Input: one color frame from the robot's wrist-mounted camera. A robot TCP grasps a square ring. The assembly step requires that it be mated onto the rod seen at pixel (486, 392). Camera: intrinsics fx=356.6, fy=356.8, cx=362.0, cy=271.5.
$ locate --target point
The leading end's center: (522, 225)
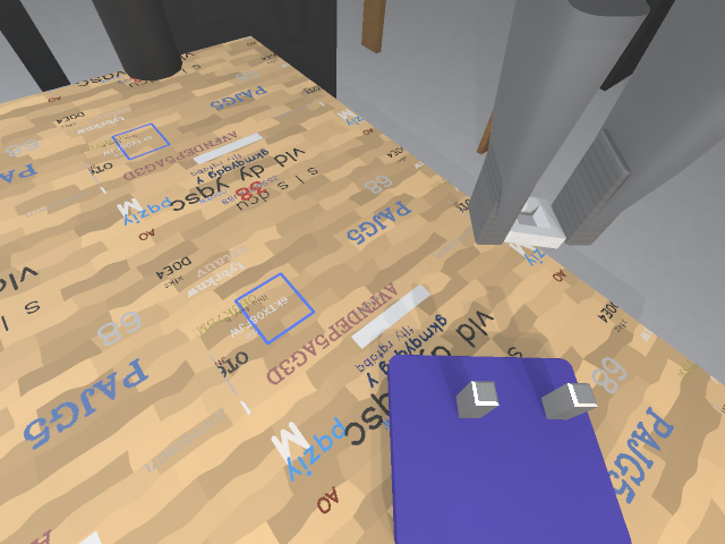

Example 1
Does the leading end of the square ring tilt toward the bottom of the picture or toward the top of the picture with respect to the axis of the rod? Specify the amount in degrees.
down, 4.7°
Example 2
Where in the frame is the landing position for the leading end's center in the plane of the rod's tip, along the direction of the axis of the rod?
(463, 316)
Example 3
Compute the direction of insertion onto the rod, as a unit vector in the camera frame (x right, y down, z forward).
[-0.07, 0.56, 0.82]
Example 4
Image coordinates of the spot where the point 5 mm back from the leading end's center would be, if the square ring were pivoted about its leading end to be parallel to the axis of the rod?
(528, 216)
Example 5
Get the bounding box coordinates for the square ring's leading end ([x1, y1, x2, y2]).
[489, 202, 558, 249]
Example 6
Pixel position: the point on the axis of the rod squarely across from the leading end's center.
(569, 324)
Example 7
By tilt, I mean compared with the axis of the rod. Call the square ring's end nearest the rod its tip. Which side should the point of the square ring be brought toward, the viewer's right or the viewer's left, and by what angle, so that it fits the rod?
The viewer's right, 6.6°
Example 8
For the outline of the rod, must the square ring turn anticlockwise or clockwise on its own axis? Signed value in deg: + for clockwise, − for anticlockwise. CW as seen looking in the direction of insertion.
0.0
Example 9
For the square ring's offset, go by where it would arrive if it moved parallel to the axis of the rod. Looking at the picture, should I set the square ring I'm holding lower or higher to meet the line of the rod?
lower
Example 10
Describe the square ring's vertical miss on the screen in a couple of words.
Too far up
